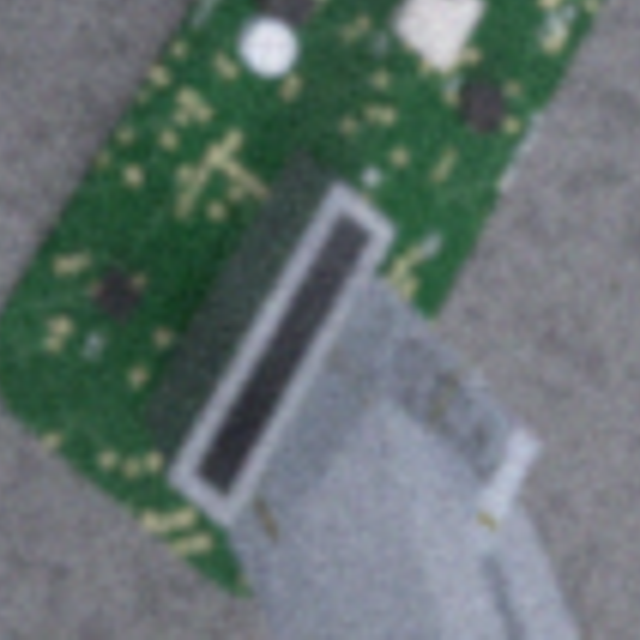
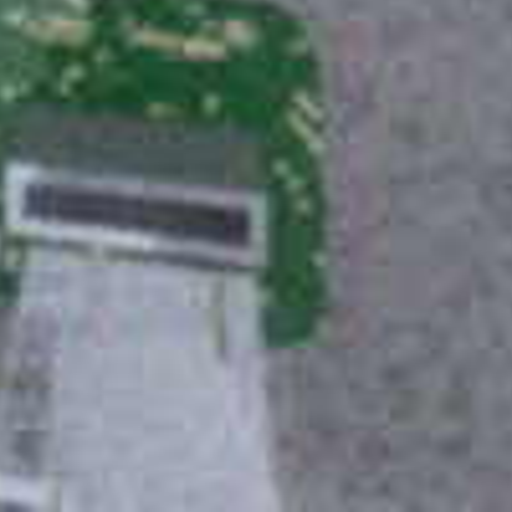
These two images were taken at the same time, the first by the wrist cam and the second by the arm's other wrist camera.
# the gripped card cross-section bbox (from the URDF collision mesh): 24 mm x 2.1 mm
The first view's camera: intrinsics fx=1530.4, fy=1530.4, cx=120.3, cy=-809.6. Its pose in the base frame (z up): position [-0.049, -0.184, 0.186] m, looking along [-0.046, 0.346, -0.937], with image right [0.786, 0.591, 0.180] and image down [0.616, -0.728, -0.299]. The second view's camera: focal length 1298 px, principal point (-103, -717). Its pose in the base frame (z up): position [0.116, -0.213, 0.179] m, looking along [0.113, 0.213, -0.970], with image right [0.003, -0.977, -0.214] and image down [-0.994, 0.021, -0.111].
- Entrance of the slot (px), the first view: (285, 350)
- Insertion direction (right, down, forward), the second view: [0.21, 0.11, 0.97]
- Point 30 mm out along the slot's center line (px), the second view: (122, 402)
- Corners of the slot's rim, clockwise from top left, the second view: (21, 180), (250, 209), (252, 249), (21, 218)
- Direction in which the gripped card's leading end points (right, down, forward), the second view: [0.22, 0.11, 0.97]
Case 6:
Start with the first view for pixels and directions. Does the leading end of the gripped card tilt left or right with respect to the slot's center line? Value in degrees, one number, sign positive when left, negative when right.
0
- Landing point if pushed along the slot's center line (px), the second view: (143, 214)
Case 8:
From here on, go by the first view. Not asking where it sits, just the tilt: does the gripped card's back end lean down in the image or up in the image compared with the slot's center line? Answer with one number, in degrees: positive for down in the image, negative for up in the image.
0
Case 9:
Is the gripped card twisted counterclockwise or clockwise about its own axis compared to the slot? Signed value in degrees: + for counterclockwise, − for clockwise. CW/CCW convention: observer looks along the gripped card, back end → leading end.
0
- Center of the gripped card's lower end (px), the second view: (140, 270)
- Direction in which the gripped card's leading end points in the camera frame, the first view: [-0.18, 0.30, 0.94]
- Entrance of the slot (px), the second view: (134, 214)
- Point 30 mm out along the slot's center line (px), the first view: (392, 506)
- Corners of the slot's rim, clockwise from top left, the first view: (341, 207), (374, 234), (226, 502), (191, 472)
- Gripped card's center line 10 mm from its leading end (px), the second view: (136, 333)
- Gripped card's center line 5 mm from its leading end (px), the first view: (328, 433)
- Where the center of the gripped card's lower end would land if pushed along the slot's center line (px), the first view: (280, 360)
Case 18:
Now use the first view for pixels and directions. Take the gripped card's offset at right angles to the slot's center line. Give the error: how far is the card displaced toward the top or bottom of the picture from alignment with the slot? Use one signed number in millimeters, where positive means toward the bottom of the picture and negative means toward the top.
+0.8 mm
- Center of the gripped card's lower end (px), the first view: (311, 408)
